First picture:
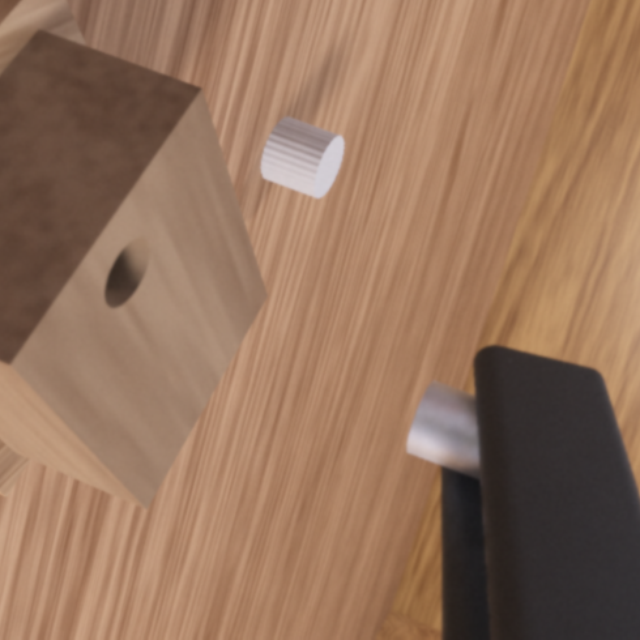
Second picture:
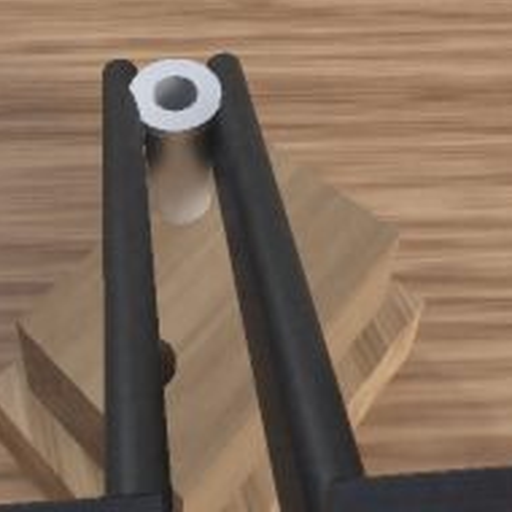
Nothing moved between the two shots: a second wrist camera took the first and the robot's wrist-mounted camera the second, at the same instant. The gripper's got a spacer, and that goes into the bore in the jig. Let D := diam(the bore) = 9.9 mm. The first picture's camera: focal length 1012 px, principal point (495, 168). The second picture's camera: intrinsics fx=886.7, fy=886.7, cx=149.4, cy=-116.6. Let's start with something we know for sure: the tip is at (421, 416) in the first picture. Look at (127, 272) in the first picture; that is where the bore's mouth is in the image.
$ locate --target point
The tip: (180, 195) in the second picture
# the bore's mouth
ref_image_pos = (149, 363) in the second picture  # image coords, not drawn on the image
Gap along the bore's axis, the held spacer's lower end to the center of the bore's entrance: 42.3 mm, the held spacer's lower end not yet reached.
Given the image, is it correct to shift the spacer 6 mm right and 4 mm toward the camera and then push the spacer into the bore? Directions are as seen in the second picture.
Not yet. That move goes the wrong way. Move the spacer 6 mm left and 4 mm toward the camera. Then guide it straight in.
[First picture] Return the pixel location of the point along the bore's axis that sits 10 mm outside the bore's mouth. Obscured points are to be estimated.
(195, 299)
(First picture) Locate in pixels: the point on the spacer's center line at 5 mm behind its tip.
(456, 429)
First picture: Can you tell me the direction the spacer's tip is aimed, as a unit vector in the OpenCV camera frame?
[-0.94, -0.30, 0.16]
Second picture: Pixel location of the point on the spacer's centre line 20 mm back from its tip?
(175, 109)
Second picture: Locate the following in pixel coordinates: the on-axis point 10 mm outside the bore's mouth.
(148, 333)
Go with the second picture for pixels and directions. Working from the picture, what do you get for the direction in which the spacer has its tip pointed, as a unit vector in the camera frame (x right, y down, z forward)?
[0.05, 0.82, 0.58]
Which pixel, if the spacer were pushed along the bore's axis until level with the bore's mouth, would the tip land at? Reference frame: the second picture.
(179, 338)
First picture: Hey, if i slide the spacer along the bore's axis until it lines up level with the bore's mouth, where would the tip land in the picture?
(136, 301)
